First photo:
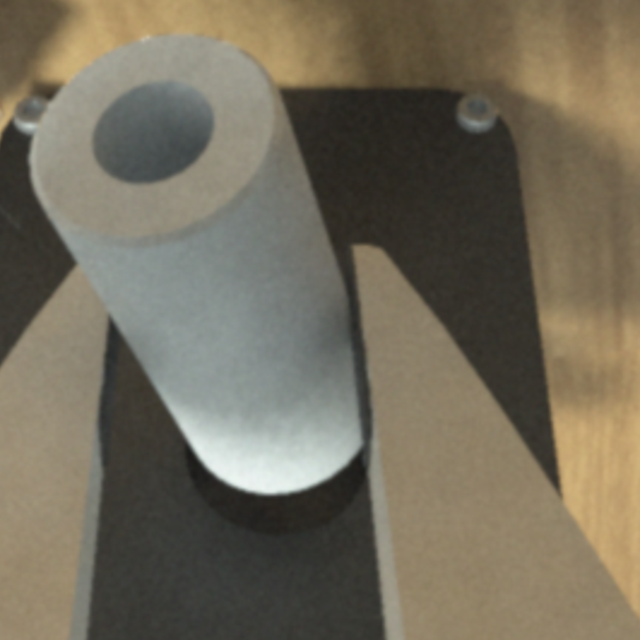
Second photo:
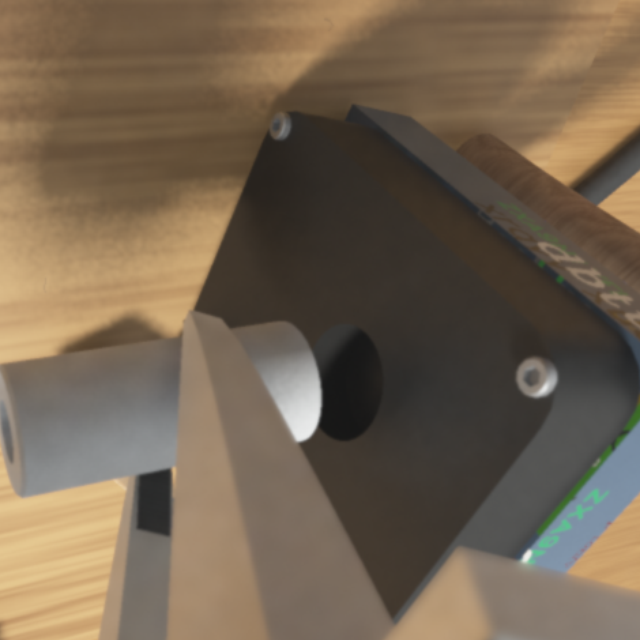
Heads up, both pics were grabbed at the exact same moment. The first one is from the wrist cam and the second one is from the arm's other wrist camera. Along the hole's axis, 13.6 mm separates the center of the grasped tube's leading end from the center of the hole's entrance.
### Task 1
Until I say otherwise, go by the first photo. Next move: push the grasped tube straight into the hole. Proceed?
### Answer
No. Tilt the grasped tube's rear end 13 degrees right, pivoting on its tip. Then push it straight in.
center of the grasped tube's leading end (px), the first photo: (279, 401)
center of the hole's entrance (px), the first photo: (277, 447)
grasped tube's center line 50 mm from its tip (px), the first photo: (172, 174)
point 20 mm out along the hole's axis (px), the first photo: (281, 378)
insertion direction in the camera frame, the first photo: [0.01, 0.53, 0.85]
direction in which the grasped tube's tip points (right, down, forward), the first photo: [0.24, 0.52, 0.82]
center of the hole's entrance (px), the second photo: (342, 382)
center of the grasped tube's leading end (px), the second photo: (288, 381)
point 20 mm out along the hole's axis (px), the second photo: (262, 380)
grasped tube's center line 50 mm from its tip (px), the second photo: (44, 424)
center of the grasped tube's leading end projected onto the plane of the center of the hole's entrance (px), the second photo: (341, 382)
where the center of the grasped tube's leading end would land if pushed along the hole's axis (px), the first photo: (277, 447)
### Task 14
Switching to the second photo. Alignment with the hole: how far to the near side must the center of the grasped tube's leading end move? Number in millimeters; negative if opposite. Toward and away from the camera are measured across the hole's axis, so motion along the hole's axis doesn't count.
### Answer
0
